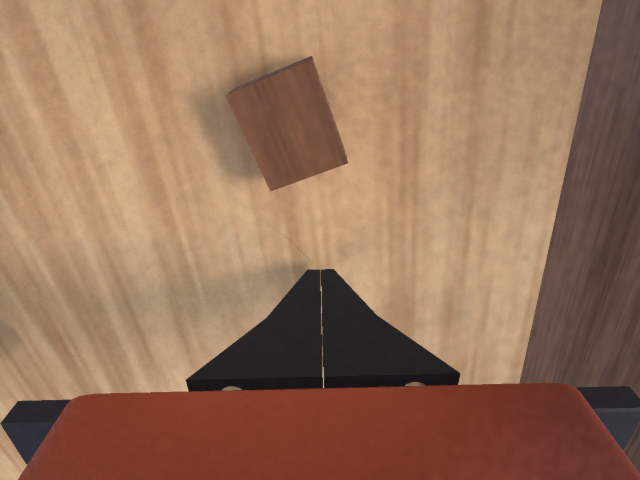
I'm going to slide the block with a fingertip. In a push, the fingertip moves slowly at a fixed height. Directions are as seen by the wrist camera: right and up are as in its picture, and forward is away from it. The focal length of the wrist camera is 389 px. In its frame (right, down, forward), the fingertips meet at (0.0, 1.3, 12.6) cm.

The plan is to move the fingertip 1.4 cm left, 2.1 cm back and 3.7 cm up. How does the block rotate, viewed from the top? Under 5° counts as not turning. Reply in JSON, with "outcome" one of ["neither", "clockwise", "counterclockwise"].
{"outcome": "clockwise"}

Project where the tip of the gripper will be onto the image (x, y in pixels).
(269, 150)

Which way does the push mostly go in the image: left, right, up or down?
up

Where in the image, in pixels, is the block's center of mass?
(290, 125)

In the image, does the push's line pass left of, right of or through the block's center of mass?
Left of it

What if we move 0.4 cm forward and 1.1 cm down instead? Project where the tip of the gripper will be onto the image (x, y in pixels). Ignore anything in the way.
(320, 312)

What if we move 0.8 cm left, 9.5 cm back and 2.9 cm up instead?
(218, 40)

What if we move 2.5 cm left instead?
(243, 280)

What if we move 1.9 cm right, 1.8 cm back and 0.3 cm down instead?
(387, 296)
